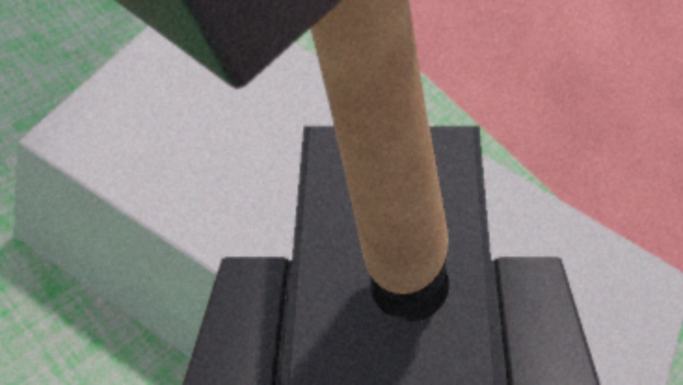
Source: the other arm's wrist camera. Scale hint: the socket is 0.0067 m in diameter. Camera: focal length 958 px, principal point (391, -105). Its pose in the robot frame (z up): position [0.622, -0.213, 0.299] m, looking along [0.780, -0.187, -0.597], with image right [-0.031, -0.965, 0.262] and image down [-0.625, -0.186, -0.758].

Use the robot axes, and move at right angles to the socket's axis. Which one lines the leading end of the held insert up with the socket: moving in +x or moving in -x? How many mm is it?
+x, 0.2 mm
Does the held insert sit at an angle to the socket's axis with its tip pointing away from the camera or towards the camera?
Away
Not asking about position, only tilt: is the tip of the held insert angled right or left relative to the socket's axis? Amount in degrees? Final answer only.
Right, 6.1 deg
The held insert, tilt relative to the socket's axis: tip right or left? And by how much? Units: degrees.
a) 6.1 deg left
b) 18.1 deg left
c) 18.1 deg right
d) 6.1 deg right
d
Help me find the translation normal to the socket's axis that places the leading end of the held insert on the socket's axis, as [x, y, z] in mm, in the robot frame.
[0.2, 0.2, 0.0]
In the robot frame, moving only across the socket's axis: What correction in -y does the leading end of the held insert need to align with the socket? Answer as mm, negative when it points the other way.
-0.2
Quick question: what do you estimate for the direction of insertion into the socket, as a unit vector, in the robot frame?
[0.01, -0.26, -0.96]
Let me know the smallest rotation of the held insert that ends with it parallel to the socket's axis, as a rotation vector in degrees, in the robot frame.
[6, 2, -1]
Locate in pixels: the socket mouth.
(409, 282)
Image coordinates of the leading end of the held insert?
(412, 276)
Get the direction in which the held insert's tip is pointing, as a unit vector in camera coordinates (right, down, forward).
[0.11, 0.74, 0.66]
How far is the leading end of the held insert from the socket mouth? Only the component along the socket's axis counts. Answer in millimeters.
1.3 mm
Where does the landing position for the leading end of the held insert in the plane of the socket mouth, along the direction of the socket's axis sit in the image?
(412, 284)
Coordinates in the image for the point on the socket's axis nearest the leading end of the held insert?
(409, 275)
